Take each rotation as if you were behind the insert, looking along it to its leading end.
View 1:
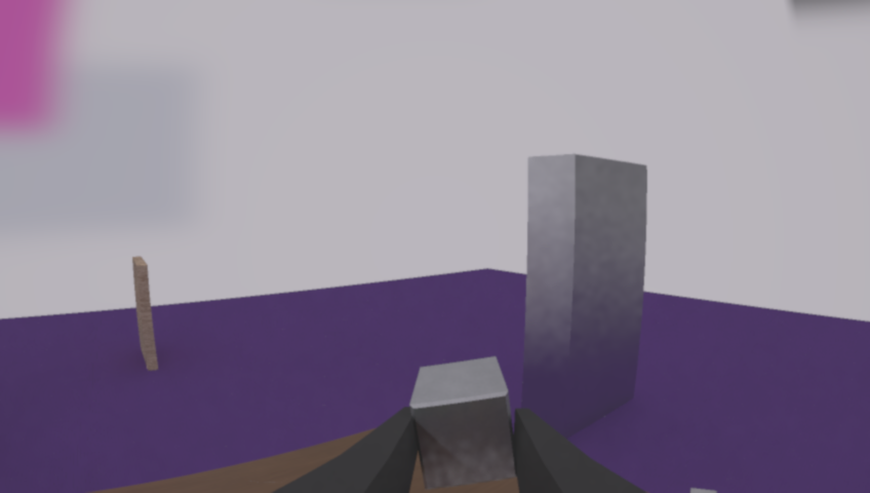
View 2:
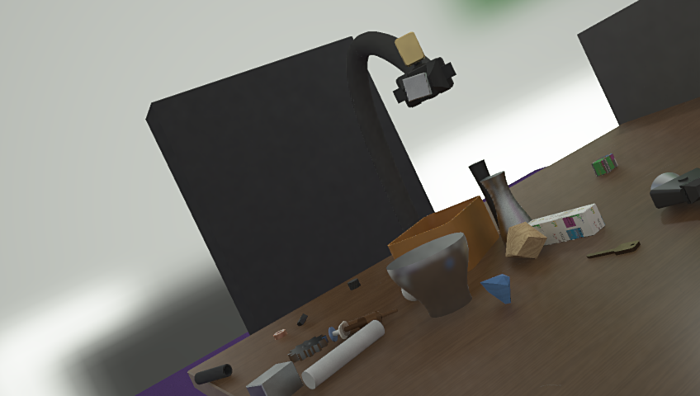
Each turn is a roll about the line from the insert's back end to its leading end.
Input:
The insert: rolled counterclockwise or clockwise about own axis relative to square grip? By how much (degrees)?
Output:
Counterclockwise, 9°
